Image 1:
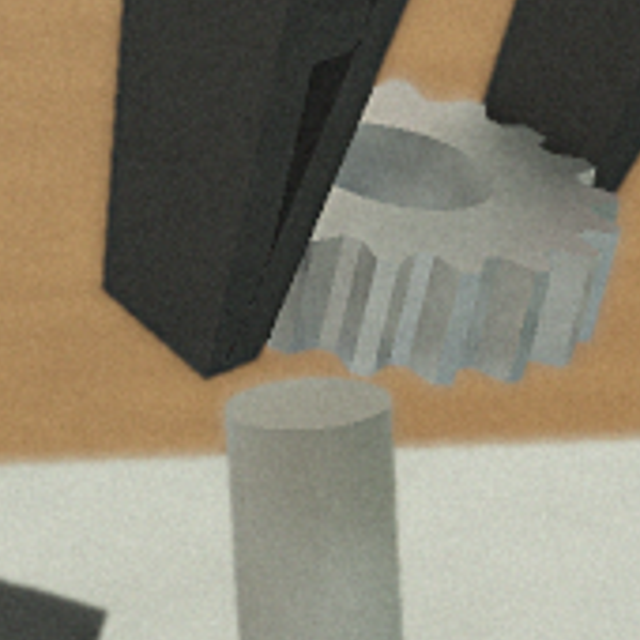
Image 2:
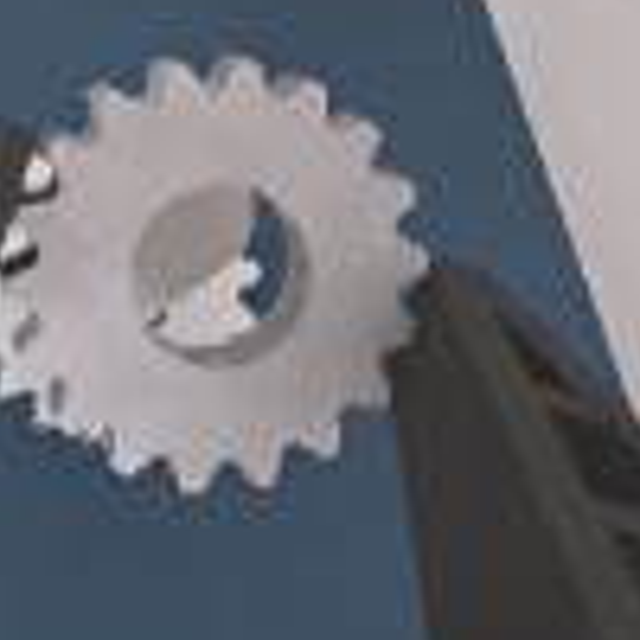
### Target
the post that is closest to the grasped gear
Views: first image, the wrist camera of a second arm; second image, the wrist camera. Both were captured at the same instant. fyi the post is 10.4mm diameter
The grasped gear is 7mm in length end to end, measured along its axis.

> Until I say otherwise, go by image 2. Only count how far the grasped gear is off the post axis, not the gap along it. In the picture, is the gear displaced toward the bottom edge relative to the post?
Yes
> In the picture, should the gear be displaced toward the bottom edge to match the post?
No
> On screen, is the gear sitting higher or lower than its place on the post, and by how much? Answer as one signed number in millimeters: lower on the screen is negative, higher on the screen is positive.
-4.8 mm
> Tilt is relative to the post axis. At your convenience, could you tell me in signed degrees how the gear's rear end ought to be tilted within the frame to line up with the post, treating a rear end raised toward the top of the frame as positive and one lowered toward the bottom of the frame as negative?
+17°
